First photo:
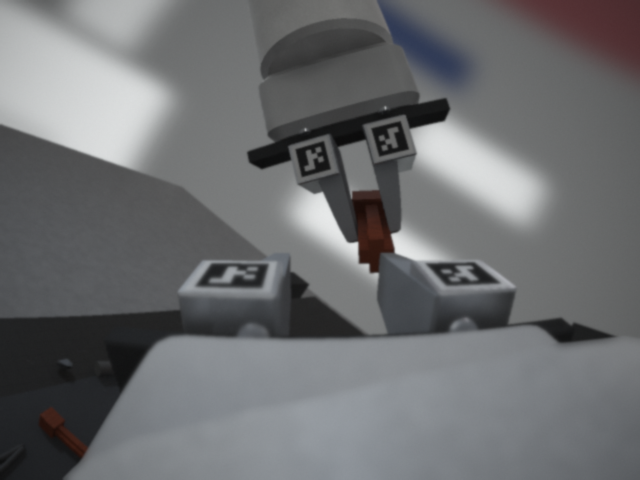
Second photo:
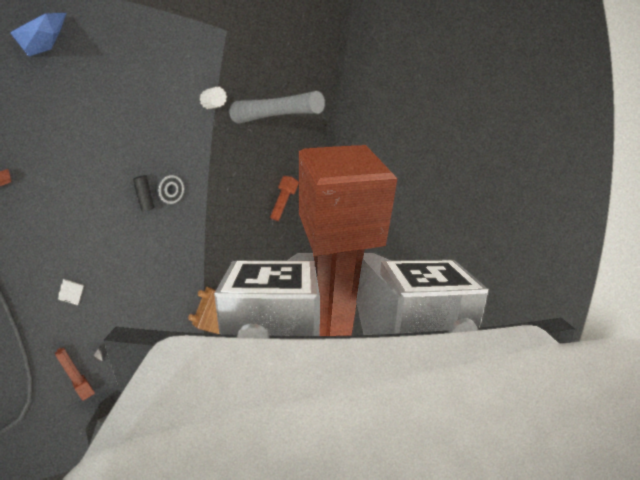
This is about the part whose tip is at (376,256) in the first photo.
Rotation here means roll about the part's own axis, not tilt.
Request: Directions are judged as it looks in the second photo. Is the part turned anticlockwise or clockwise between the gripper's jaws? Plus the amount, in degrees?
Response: Anticlockwise, 12°

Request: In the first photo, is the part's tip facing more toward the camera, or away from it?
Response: Toward

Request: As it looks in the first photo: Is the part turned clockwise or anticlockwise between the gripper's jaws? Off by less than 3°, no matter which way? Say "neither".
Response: Clockwise

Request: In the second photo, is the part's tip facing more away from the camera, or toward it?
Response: Away

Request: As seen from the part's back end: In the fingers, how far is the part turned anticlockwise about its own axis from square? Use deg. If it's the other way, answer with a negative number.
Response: 12
